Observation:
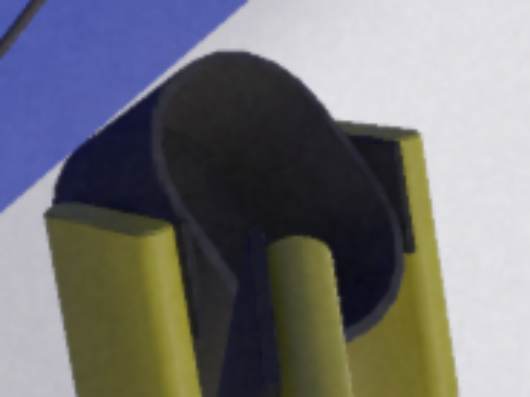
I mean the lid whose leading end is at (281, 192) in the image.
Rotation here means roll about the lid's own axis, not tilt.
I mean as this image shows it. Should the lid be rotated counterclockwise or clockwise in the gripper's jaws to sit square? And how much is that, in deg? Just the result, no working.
clockwise, 13°
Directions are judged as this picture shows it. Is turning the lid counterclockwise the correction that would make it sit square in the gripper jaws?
no
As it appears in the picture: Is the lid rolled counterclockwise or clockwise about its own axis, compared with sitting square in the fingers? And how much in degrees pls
counterclockwise, 13°
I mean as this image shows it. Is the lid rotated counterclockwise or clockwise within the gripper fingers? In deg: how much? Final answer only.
counterclockwise, 13°
